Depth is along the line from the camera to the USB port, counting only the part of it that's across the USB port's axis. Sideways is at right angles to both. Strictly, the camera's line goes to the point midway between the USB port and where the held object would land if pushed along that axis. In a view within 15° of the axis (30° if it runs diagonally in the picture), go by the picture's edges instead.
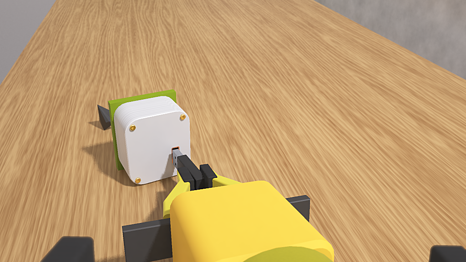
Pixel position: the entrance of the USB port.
(175, 155)
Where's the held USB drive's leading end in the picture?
(175, 156)
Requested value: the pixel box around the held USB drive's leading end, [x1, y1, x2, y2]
[172, 148, 178, 164]
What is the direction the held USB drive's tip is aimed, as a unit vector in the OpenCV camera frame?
[-0.47, -0.40, 0.79]
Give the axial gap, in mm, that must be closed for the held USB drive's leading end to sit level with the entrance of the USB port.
3.6 mm
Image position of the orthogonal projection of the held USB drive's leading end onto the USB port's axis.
(177, 157)
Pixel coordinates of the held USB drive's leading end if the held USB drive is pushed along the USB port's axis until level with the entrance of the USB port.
(173, 154)
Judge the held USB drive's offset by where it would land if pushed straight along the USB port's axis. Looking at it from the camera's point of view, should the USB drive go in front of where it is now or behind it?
behind
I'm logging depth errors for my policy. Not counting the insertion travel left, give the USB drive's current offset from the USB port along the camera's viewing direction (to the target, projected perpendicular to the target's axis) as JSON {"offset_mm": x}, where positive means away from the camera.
{"offset_mm": -1.7}
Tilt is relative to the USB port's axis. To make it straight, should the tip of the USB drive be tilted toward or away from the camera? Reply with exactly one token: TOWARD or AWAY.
TOWARD
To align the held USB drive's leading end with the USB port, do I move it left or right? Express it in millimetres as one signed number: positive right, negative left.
+0.8
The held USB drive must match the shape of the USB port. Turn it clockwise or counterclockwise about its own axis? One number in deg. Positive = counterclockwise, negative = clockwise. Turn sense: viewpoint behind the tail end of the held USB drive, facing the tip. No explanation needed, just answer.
+1
